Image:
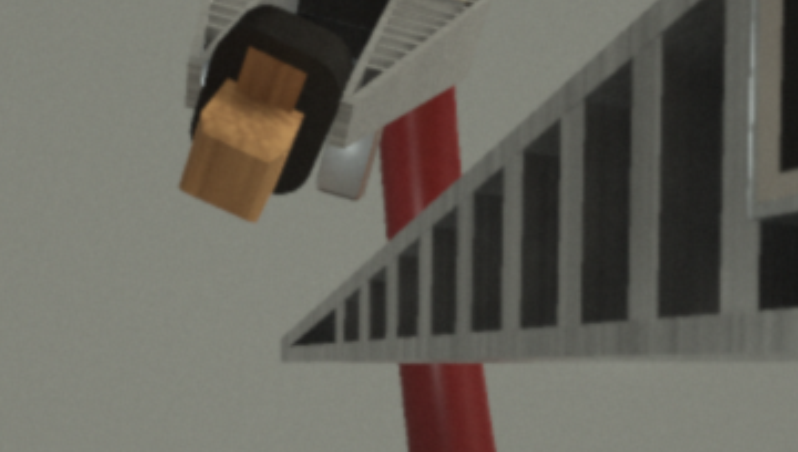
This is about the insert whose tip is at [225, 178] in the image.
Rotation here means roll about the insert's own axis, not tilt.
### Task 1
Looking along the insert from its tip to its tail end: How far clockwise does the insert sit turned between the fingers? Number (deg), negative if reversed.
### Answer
+12
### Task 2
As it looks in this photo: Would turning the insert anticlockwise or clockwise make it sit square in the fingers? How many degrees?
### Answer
anticlockwise, 12 deg
